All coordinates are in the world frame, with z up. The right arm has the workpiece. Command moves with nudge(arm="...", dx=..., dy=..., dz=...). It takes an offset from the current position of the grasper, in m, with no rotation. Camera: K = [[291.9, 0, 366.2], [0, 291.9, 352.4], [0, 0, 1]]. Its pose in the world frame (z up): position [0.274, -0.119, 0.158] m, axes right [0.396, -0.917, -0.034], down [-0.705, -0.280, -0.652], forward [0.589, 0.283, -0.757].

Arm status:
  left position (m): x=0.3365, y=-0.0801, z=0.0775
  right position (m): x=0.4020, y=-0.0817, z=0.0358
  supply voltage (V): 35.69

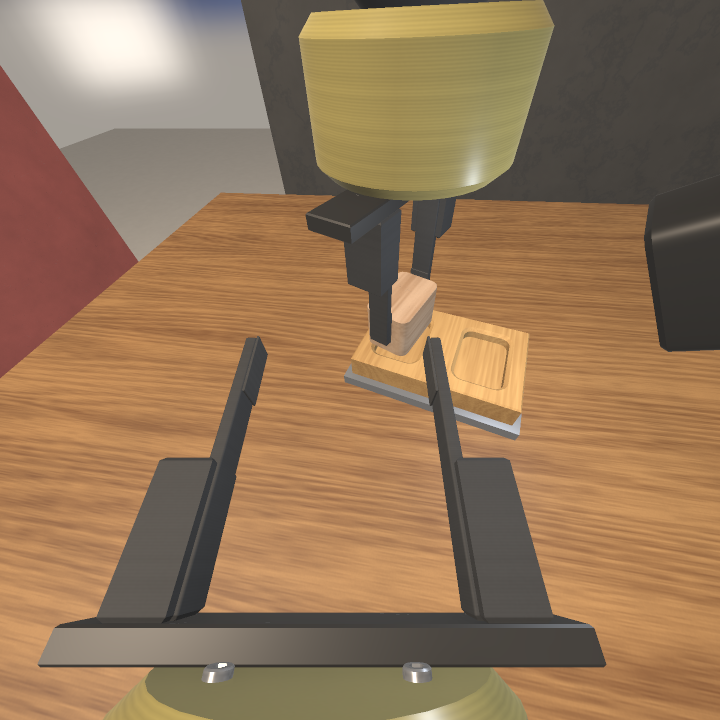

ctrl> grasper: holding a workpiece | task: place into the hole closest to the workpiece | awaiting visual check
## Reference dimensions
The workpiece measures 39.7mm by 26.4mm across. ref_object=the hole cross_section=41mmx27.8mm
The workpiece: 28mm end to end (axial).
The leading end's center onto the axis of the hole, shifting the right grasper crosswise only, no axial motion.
nudge(arm="right", dx=0.0004, dy=-0.0019, dz=0.0000)

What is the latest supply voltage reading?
35.69 V

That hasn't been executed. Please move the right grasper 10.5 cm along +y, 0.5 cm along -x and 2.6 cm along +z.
nudge(arm="right", dx=-0.0050, dy=0.1050, dz=0.0260)
